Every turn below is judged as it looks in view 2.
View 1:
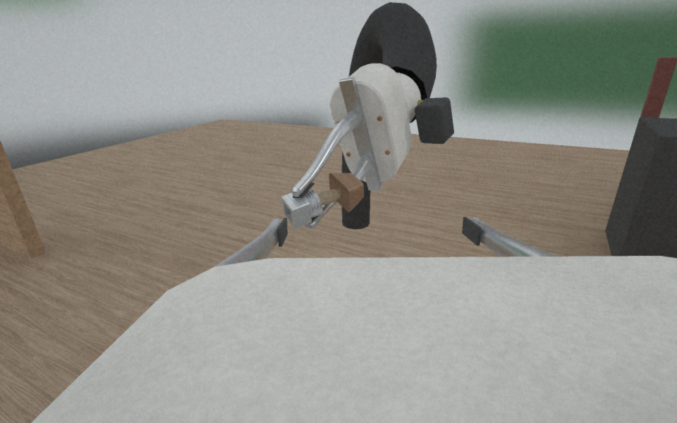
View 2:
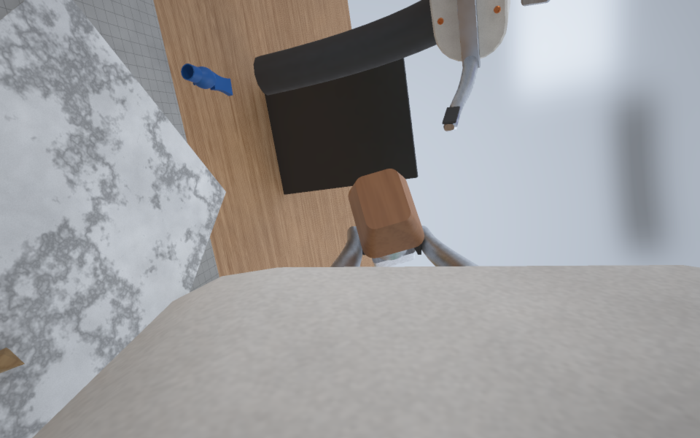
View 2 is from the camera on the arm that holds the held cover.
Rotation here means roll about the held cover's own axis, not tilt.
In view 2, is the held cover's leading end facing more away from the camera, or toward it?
away
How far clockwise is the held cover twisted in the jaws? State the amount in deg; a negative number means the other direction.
-14
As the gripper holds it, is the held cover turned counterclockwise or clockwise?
counterclockwise
